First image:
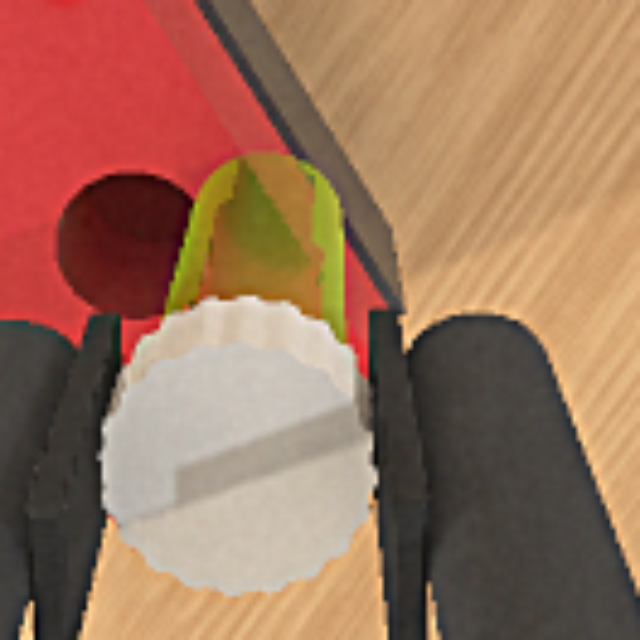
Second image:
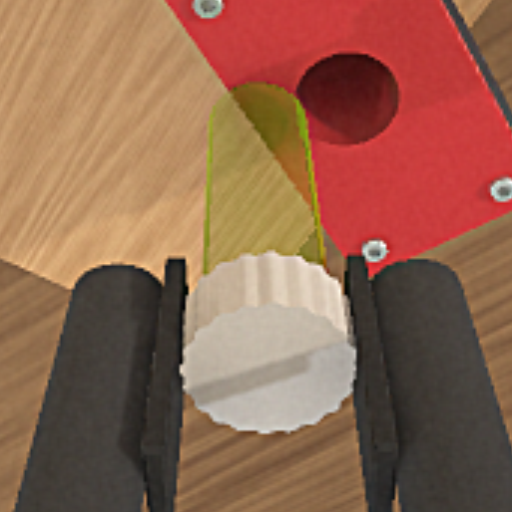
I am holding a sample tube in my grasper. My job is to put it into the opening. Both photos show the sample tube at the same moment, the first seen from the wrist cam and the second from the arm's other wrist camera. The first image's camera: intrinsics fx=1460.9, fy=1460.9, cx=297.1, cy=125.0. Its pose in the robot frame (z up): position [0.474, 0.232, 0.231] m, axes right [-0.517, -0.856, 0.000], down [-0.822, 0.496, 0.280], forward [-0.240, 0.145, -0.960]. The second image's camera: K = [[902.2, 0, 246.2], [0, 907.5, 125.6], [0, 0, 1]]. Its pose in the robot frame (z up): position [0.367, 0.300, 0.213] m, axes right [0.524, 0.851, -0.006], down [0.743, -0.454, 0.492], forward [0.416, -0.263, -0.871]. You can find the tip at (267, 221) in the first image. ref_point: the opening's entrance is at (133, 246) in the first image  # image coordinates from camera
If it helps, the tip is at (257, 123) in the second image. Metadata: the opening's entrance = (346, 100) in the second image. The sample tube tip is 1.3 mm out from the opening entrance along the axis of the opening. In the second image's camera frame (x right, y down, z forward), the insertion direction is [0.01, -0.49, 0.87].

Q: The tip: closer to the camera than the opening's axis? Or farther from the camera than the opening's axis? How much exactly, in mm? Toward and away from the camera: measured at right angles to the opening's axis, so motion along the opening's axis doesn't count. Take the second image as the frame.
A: 1.8 mm farther

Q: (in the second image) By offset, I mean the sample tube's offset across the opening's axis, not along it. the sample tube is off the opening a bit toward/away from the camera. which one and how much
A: away, 1.8 mm

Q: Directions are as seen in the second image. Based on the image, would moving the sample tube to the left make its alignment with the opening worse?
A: Yes

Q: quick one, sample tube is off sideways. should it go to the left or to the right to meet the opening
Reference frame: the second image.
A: to the right
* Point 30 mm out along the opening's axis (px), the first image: (97, 368)
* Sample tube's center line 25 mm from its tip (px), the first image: (256, 311)
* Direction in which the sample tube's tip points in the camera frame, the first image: [0.02, -0.26, 0.96]
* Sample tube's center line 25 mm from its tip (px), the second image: (261, 213)
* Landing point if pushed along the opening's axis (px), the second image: (257, 119)
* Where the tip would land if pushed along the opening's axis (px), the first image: (268, 216)

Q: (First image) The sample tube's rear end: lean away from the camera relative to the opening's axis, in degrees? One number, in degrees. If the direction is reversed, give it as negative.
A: -0.8
